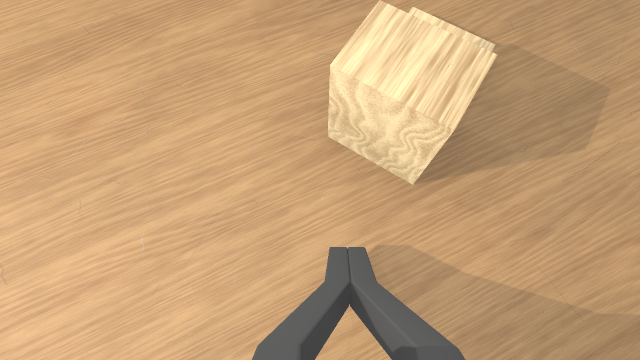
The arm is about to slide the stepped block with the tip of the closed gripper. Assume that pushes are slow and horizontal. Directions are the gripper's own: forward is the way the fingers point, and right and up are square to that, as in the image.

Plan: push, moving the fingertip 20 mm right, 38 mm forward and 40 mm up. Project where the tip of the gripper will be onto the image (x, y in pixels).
(389, 139)

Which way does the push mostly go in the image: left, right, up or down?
up

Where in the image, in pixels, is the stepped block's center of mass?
(406, 92)

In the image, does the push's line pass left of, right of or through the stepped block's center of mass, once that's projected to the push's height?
Through it

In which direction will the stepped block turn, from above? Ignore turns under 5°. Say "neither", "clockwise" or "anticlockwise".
neither
